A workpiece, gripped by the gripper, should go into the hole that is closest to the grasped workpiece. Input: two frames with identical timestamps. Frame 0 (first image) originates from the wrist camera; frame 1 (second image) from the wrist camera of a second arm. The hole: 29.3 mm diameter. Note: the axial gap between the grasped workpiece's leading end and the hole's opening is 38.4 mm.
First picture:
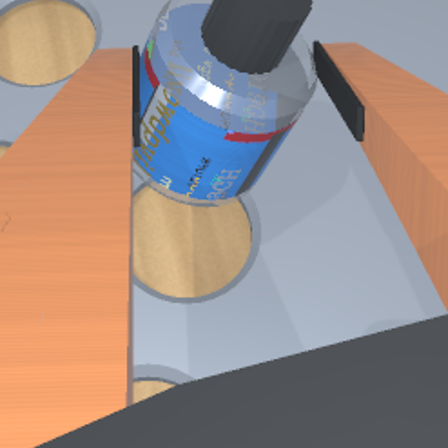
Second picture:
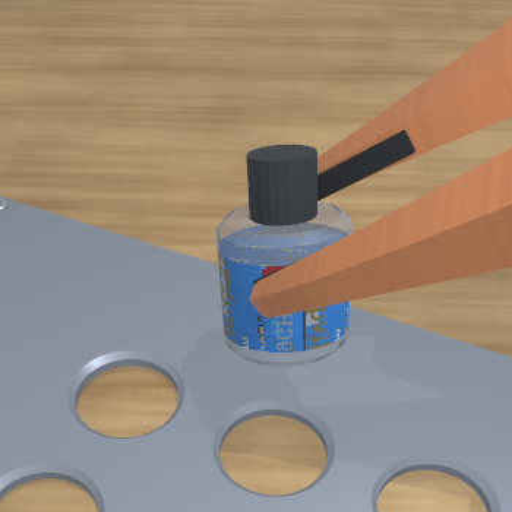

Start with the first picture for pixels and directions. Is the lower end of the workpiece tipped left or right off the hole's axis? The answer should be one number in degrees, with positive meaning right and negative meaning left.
-18
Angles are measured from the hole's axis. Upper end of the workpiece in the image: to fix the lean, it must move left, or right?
left
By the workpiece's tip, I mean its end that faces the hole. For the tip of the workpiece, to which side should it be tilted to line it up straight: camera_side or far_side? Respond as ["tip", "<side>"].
["tip", "far_side"]
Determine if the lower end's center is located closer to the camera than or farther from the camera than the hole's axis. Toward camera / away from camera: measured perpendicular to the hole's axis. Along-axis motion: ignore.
closer
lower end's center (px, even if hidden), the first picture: (186, 145)
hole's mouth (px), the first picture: (185, 226)
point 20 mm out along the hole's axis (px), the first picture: (185, 184)
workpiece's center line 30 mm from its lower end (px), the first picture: (245, 33)
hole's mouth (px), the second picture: (273, 446)
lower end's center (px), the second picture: (286, 342)
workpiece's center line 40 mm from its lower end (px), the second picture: (281, 153)
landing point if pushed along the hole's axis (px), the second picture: (278, 447)
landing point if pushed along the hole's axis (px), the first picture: (185, 232)
